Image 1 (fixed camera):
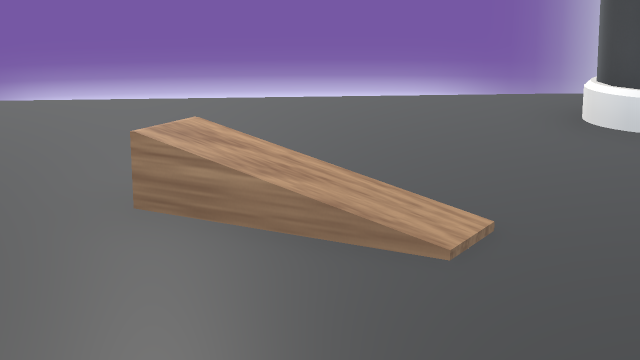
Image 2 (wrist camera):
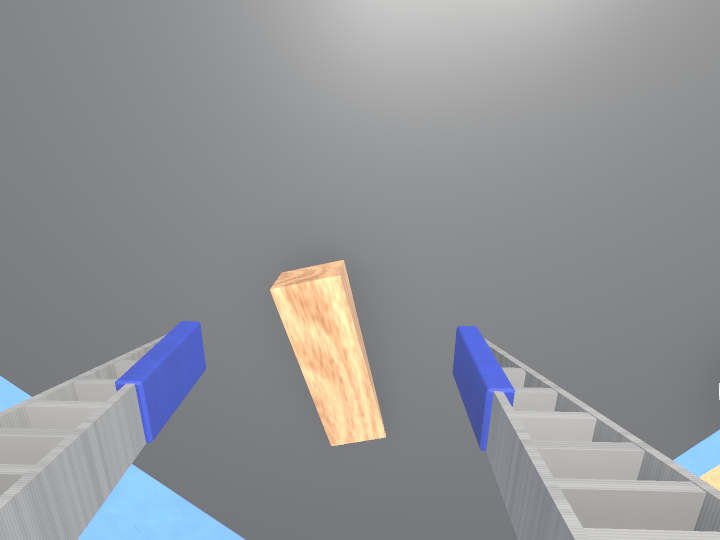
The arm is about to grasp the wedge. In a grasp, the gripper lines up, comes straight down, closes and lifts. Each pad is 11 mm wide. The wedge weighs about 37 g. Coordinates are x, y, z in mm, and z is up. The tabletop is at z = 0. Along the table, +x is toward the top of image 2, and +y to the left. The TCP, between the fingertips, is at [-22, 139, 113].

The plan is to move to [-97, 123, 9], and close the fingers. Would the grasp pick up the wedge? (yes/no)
no

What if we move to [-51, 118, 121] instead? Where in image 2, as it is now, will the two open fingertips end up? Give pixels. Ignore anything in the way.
[282, 461] and [531, 467]

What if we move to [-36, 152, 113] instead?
[161, 390] and [400, 395]

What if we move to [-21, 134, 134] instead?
[185, 388] and [500, 395]

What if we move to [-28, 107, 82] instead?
[336, 316] and [528, 319]
